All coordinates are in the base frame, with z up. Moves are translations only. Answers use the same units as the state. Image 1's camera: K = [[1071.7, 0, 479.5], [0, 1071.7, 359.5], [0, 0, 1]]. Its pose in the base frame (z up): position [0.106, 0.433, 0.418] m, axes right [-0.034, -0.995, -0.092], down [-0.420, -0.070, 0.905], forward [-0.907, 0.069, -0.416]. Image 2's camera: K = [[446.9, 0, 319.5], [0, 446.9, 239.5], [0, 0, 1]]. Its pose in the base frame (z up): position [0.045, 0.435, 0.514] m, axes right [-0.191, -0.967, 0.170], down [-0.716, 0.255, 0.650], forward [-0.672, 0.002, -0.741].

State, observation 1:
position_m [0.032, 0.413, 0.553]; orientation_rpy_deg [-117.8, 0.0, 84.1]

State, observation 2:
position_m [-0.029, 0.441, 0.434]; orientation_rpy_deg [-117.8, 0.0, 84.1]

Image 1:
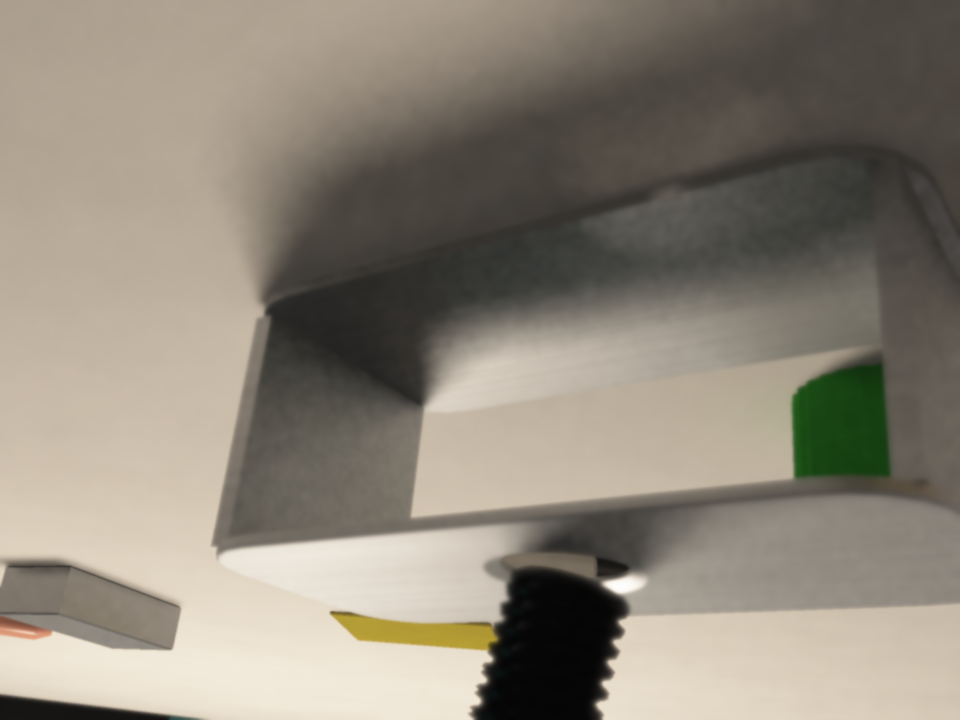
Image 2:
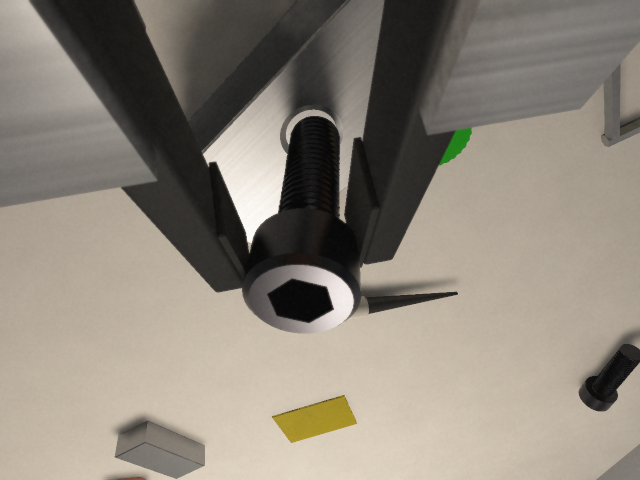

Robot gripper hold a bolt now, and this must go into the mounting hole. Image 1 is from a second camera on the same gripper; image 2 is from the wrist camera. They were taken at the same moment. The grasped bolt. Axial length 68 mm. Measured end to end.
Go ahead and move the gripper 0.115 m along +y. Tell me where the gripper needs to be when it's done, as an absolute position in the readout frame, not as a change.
[-0.029, 0.556, 0.434]
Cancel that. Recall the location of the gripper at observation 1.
[0.032, 0.413, 0.553]
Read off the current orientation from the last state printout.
[-117.8, 0.0, 84.1]
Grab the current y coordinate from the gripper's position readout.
0.441
